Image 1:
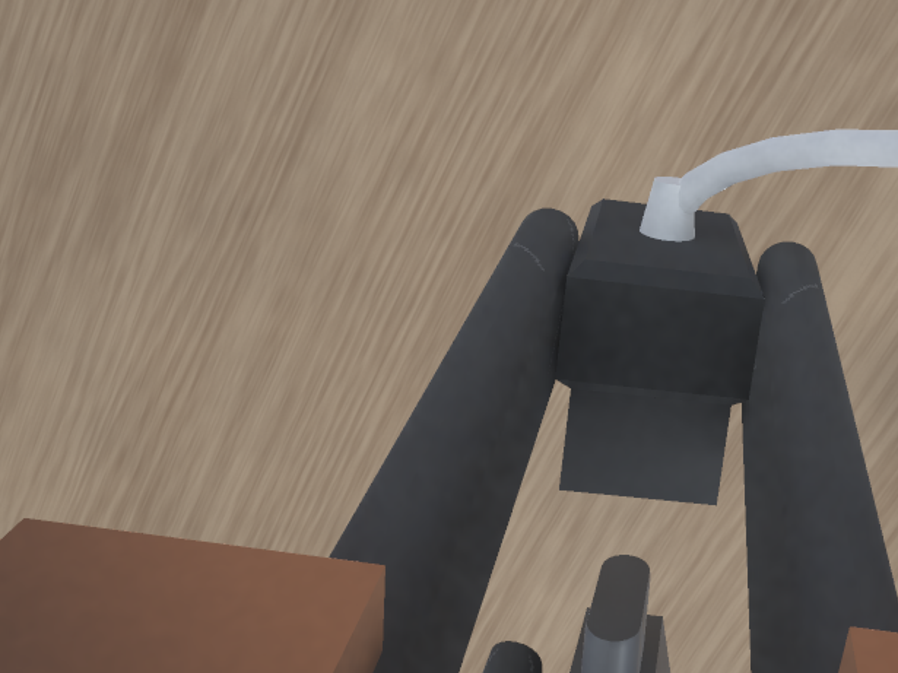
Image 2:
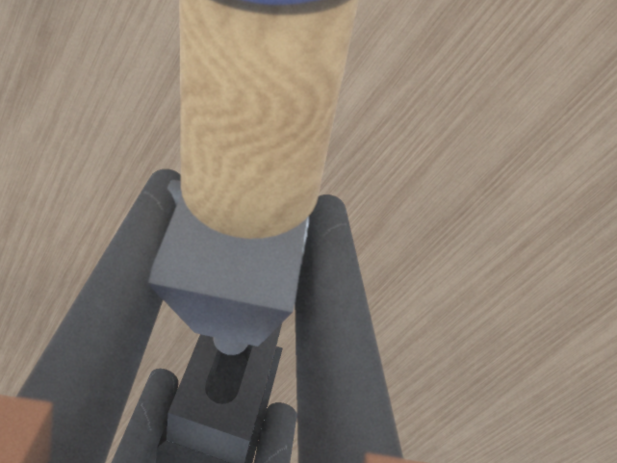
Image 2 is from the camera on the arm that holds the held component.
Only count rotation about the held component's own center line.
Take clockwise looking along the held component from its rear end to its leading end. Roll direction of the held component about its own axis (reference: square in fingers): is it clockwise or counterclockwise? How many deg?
5° clockwise
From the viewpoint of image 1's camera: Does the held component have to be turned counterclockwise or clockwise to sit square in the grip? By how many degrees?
5° clockwise
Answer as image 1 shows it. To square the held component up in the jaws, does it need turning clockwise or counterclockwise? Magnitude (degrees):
5° clockwise
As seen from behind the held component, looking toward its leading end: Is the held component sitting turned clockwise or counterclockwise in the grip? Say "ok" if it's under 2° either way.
clockwise
